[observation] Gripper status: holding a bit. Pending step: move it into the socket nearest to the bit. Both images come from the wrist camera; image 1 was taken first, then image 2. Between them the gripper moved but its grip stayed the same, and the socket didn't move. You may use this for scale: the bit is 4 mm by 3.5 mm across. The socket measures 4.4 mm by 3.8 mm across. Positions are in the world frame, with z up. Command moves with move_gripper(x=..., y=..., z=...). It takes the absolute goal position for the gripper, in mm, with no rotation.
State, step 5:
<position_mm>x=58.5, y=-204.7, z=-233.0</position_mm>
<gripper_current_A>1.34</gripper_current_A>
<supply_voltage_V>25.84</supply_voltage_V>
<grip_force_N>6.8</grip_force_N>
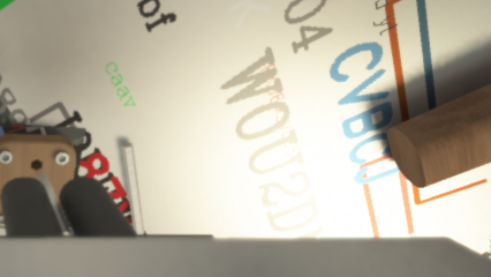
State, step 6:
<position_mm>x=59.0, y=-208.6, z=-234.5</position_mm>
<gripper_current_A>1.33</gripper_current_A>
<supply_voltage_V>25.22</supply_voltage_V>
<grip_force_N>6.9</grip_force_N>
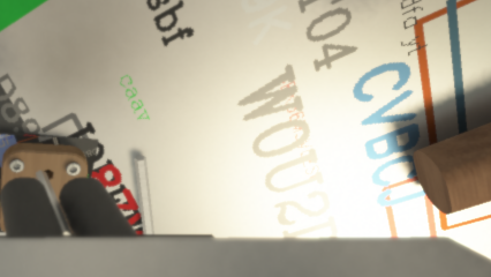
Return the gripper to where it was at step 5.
move_gripper(x=58.5, y=-204.7, z=-233.0)

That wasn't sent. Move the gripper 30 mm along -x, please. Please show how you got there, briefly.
Now at x=59.0, y=-208.6, z=-234.5
Move by x=-30.0, y=0.0, z=0.0
x: 59.0 - 30.0 = 29.0
y: -208.6 + 0.0 = -208.6
z: -234.5 + 0.0 = -234.5
=> move_gripper(x=29.0, y=-208.6, z=-234.5)

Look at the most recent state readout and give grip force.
6.9 N
